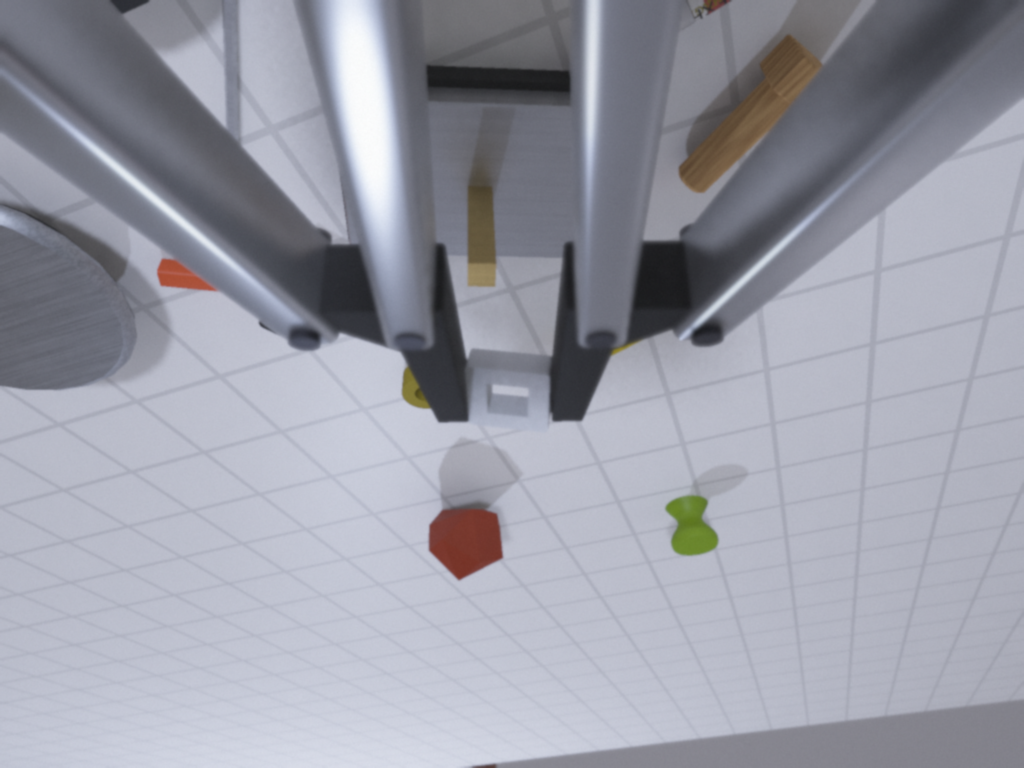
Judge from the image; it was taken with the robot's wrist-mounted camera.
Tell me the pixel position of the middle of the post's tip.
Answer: (481, 275)
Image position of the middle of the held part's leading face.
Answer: (512, 380)
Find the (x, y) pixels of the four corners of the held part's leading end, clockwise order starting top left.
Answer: (470, 346), (553, 354), (551, 412), (474, 404)
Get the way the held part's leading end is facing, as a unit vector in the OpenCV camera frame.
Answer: [0.16, -0.69, 0.70]
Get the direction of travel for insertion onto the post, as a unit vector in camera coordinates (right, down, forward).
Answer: [-0.05, -0.71, 0.71]
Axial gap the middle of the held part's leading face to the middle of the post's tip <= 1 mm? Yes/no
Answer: No
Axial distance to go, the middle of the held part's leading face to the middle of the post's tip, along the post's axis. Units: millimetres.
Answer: 41.0 mm
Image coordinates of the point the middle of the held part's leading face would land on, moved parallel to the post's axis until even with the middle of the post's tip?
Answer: (504, 264)
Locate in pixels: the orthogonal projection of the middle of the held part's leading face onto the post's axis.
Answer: (484, 392)
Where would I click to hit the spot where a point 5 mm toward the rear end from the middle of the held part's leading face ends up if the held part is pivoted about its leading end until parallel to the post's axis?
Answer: (513, 398)
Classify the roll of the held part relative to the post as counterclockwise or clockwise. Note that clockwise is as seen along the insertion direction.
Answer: Counterclockwise
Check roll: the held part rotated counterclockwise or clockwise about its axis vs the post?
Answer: Counterclockwise
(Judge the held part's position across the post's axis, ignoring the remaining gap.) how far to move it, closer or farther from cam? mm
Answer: farther, 2.9 mm
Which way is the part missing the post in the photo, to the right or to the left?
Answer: It's missing it to the right.
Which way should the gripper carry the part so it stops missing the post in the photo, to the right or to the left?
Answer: It should carry it to the left.
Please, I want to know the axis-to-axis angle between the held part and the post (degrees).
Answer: 12°
